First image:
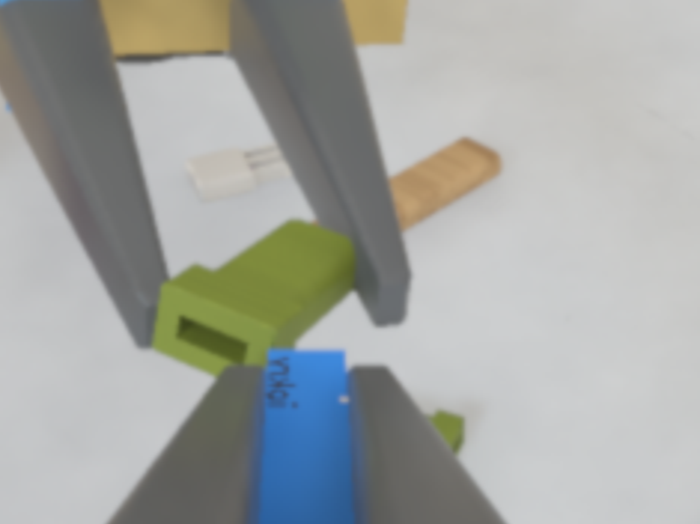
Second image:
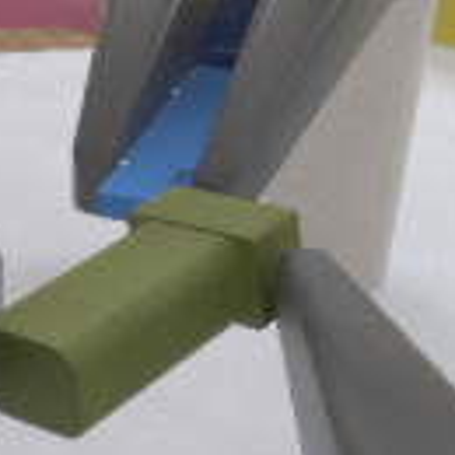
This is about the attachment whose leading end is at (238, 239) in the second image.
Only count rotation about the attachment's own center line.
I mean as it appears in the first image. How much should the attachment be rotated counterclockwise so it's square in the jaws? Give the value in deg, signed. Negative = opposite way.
10.5
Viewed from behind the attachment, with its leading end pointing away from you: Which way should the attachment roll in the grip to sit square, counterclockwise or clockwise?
Clockwise
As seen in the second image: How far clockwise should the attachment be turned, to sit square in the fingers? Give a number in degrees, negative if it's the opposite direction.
10.5
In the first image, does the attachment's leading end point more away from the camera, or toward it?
Toward
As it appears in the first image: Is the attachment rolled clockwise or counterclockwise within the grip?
Clockwise
